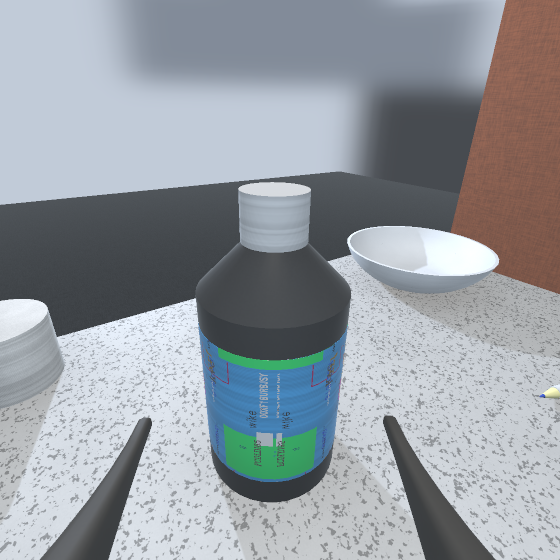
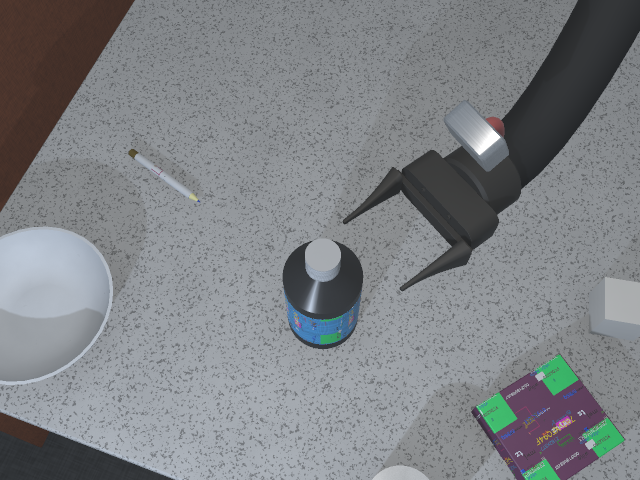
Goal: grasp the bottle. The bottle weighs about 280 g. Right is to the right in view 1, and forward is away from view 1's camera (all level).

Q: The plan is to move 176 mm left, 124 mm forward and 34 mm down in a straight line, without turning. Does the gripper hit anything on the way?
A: Yes.
